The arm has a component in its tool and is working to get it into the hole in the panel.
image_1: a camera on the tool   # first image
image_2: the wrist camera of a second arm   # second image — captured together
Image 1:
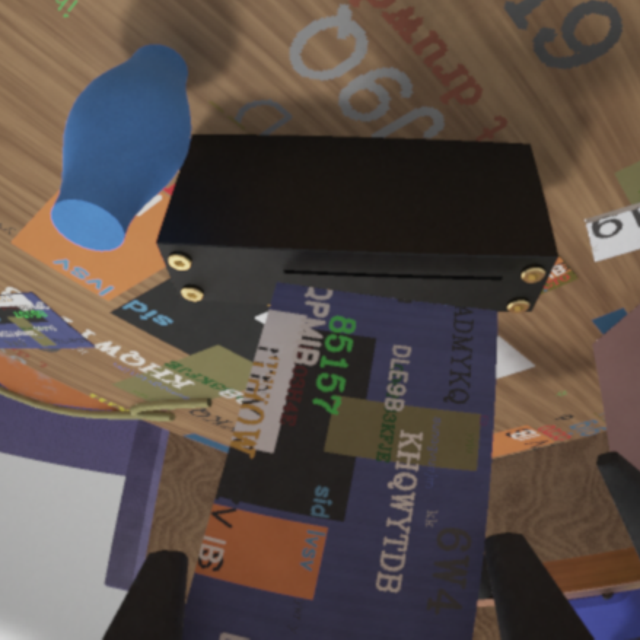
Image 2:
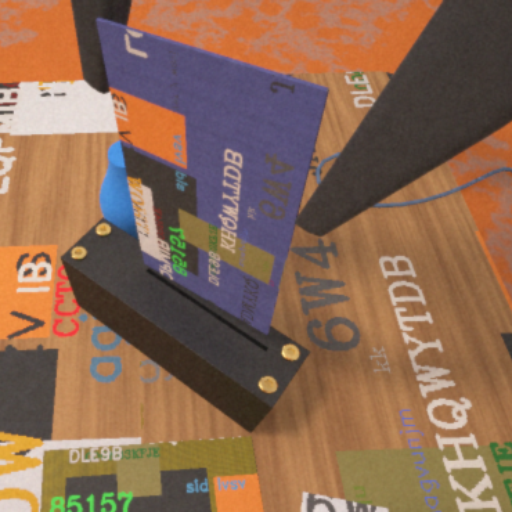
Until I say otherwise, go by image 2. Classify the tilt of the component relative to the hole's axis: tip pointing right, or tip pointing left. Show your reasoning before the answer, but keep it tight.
Tip at (202, 296)
50 mm back along its center line: (200, 190)
If it were straight, that would be at (218, 201)
The difference has a component of 19.5 px left
At about 3.83 px/mm, that's 19.5 / 3.83 = 5.1 mm
Its tail end leans asin(5.1 / 50) = 6° that way, so its tip points right
So: right
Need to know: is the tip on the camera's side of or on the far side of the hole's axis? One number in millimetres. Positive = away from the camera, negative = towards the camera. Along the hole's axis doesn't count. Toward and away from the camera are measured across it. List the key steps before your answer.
Image 2: tip at (202, 296), hole at (204, 307)
Image 1: tip at (386, 298), hole at (394, 275)
Let g be the gap along the axis, d the offset away from image 2's camera, and s the offset to the right in image 2
s ≈ -1.5 mm
In image 2 it looks 4.0 mm out along the axis: 0.48 g + 0.88 d + 0.01 s = 4.0
In image 1 it looks 5.3 mm out along the axis: 0.82 g - 0.52 d - 0.22 s = 5.3
Solving: g = 6.7 mm, d = 0.9 mm
So: 0.9
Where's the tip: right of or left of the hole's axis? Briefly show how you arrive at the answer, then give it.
Tip at (202, 296), hole at (204, 307)
Gap along the axis ≈ 6.6 mm
Pushed straight in, it lands at (200, 304)
Its miss has a component of 4.0 px left
Scale that way ≈ 2.68 px/mm
Offset = 4.0 / 2.68 = 1.5 mm
So: left
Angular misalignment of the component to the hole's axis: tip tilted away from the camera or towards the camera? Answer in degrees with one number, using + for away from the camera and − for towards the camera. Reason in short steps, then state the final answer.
Tip at (202, 296)
50 mm back along its center line: (200, 190)
If it were straight, that would be at (218, 201)
The difference has a component of 8.5 px away from the camera
At about 2.93 px/mm, that's 8.5 / 2.93 = 2.9 mm
Its tail end leans asin(2.9 / 50) = 3° that way, so its tip points towards the camera
So: -3
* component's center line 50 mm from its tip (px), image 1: (352, 504)
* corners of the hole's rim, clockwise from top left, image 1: (285, 269), (501, 276), (499, 280), (285, 273)
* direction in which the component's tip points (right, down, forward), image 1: [0.19, -0.73, 0.65]
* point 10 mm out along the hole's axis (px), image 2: (206, 294)
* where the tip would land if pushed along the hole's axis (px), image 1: (387, 275)
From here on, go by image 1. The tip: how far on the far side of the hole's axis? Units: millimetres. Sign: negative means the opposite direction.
-0.3
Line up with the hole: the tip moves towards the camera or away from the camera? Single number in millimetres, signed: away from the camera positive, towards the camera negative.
0.3
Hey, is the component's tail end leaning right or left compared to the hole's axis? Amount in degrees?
left, 7°
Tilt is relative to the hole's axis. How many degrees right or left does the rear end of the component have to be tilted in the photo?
7° right.
